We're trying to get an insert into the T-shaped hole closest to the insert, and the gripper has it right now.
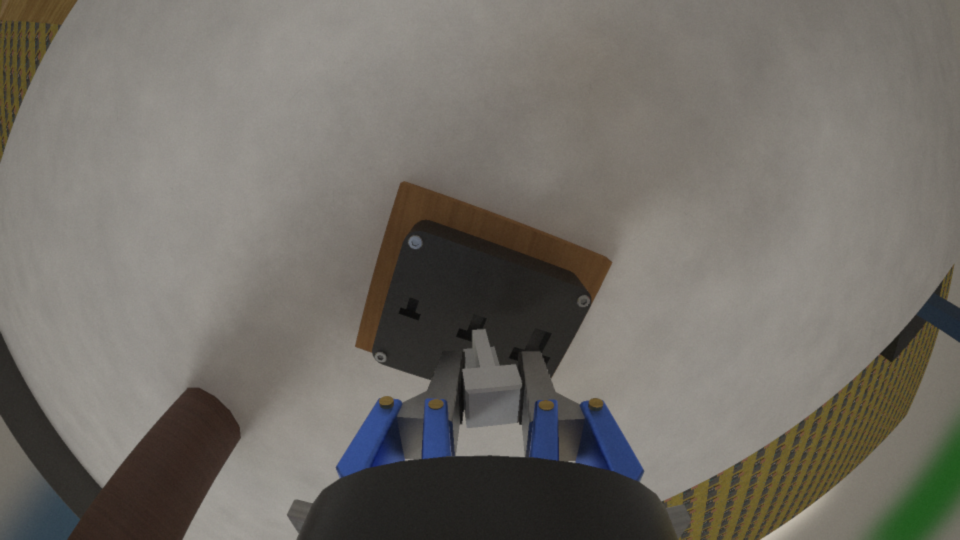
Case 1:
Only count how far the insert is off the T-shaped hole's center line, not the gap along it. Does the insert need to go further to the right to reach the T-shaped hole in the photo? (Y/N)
N
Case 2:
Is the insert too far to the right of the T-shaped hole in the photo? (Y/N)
Y
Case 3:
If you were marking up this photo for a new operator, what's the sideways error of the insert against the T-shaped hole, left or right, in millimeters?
Right, 1.6 mm
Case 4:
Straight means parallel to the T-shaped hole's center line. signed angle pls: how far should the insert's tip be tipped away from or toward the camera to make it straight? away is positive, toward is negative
+4°
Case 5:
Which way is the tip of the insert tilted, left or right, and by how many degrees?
Left, 6 degrees
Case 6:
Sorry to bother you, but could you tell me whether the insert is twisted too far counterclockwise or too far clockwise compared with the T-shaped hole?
Counterclockwise
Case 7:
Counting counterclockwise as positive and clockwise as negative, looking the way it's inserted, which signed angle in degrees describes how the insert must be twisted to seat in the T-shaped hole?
-21°
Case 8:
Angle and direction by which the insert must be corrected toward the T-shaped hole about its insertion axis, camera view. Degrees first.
21° clockwise
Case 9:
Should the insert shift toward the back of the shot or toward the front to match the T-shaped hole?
Toward the back
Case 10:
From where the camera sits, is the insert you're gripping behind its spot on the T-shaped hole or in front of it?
In front
